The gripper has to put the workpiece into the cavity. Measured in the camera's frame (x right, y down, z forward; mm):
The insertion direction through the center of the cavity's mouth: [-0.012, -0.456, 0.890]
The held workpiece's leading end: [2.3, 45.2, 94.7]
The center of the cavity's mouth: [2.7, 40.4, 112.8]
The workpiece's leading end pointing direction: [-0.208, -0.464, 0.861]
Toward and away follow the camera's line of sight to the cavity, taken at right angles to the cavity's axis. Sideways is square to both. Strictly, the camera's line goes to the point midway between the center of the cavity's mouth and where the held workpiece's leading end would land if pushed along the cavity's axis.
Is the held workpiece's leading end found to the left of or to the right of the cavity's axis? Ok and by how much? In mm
Left, 0.5 mm
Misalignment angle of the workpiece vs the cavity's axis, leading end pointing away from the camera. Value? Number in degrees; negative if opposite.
-2
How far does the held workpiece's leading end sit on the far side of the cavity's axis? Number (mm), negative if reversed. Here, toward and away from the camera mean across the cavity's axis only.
-4.0
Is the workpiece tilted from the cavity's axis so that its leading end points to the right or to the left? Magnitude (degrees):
Left, 11°
